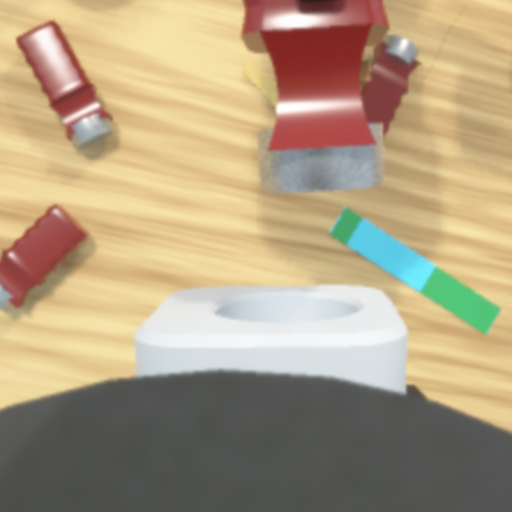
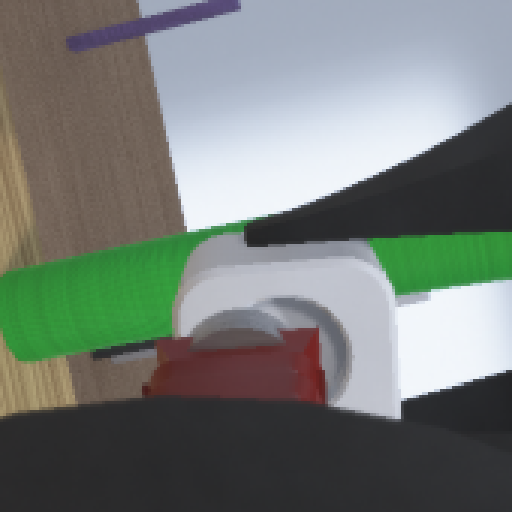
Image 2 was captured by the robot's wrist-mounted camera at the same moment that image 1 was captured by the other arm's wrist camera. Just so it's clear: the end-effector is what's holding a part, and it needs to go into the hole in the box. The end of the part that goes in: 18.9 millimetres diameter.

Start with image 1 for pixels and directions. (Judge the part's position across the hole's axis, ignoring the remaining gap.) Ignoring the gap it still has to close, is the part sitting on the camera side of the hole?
No

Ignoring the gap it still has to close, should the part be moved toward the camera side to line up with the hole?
Yes

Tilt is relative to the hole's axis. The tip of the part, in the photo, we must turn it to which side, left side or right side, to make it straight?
left

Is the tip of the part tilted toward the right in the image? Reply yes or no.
yes
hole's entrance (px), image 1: (286, 305)
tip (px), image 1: (322, 188)
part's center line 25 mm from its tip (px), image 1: (313, 13)
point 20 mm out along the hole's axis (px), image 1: (284, 168)
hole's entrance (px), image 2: (283, 361)
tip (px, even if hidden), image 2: (242, 366)
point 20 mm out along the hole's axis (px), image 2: (286, 407)
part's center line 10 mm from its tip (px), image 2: (240, 394)
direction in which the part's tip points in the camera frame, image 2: [0.00, -0.33, 0.94]
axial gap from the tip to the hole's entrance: 17 mm
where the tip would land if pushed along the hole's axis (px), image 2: (244, 332)
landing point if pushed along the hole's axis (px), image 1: (323, 297)
